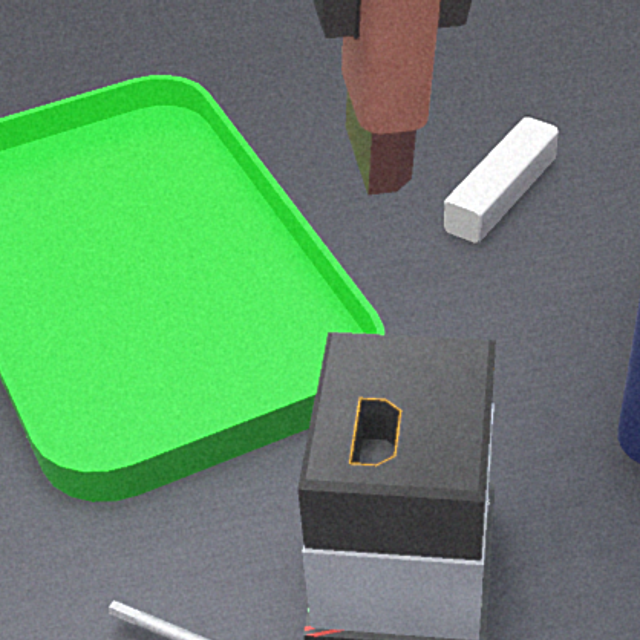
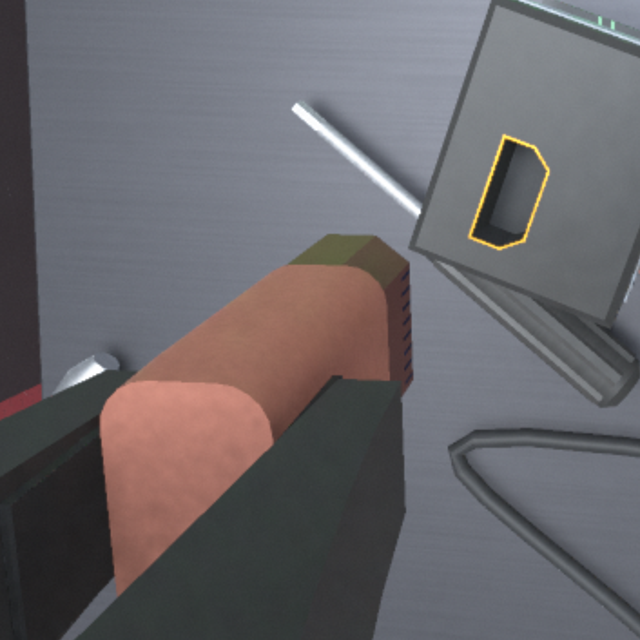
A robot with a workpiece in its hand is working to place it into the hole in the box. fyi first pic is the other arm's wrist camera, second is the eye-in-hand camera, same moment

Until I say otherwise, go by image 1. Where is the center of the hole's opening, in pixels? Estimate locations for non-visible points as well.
[376, 431]
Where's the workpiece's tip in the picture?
[379, 158]
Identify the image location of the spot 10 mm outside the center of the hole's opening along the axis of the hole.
[375, 405]
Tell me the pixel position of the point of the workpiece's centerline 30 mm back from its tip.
[388, 36]
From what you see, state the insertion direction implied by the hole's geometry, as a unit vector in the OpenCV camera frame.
[0.03, 0.66, 0.75]
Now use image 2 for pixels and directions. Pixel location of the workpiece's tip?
[372, 319]
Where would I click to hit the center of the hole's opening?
[511, 196]
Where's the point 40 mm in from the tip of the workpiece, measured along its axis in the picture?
[230, 480]
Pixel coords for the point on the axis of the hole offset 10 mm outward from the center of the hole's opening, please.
[500, 203]
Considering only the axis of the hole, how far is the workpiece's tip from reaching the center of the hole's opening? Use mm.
88.0 mm
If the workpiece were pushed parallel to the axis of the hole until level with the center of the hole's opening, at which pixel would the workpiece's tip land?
[522, 210]
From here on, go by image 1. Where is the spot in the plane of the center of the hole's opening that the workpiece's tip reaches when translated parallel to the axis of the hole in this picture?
[387, 437]
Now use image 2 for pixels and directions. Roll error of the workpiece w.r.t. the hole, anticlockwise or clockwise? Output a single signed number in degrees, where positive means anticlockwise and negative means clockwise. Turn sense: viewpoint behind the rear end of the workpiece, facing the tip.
+19
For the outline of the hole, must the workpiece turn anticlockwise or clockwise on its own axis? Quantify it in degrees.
clockwise, 19 degrees
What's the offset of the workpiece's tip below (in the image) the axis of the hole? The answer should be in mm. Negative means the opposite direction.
+2.9
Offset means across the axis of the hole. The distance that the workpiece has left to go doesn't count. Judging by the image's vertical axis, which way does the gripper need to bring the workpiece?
Up
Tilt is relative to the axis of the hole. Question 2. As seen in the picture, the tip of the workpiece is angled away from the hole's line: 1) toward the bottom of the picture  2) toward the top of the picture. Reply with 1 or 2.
2
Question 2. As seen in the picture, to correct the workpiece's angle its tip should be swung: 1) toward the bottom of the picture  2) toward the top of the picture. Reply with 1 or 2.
1
